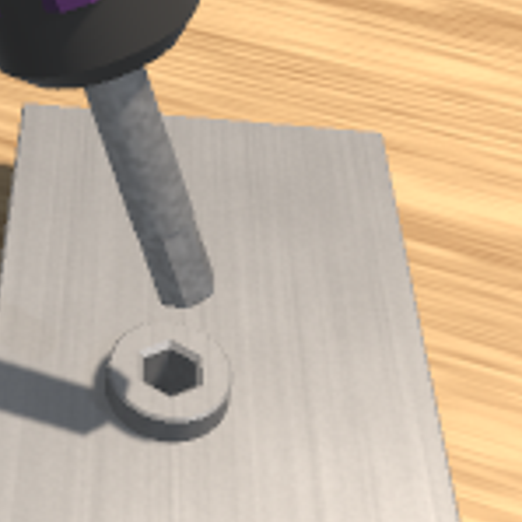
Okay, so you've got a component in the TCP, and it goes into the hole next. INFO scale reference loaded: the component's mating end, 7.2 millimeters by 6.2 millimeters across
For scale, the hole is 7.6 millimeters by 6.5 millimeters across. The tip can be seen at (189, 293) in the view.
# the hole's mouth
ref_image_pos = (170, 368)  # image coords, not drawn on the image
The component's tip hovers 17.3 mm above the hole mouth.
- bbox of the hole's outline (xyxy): [144, 345, 196, 391]
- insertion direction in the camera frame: [-0.06, 0.82, 0.57]
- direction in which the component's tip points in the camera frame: [0.32, 0.90, 0.30]
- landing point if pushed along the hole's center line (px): (173, 391)
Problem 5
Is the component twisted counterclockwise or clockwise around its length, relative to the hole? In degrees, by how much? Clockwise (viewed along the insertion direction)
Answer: clockwise, 2°
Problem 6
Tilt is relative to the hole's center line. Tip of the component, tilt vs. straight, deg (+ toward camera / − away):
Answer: 12°
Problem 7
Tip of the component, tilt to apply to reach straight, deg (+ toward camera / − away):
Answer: -12°
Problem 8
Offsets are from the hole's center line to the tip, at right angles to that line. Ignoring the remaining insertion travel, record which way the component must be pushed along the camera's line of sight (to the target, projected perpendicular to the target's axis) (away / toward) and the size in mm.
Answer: Away, 3.4 mm
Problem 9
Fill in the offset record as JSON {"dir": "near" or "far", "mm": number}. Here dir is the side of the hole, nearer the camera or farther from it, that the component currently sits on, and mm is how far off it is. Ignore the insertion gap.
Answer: {"dir": "near", "mm": 3.4}
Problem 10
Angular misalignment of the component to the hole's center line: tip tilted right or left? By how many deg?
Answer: right, 24°
